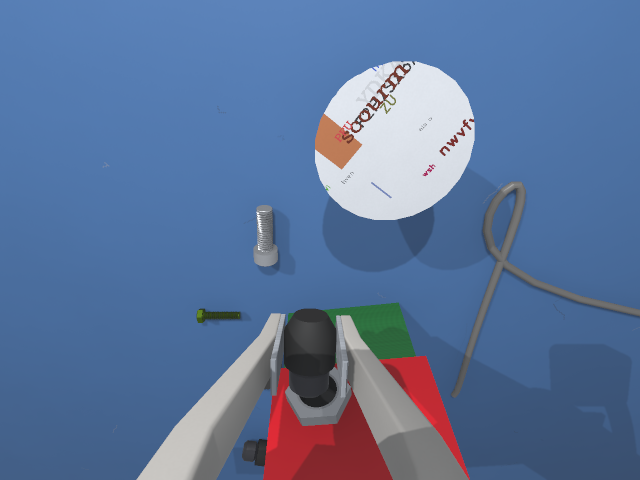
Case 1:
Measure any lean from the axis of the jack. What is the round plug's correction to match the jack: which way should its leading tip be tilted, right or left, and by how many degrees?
Right, 11.9 degrees
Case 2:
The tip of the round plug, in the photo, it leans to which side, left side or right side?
left
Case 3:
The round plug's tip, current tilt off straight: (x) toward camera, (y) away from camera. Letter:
x
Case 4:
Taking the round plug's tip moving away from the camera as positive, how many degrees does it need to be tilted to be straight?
18.2°
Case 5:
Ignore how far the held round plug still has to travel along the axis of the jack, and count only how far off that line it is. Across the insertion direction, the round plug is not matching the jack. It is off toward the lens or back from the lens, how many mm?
Toward the lens, 5.3 mm.
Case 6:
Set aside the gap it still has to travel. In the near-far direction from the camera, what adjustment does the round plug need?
Move it farther from the camera.
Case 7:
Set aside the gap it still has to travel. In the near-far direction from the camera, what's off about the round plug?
It's too near the camera.
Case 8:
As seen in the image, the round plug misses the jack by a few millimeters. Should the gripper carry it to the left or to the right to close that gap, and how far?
To the right, 4.0 mm
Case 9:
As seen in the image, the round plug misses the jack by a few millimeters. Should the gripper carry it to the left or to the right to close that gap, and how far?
To the right, 4.0 mm
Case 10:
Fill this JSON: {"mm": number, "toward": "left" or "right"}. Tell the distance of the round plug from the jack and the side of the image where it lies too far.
{"mm": 4.0, "toward": "left"}
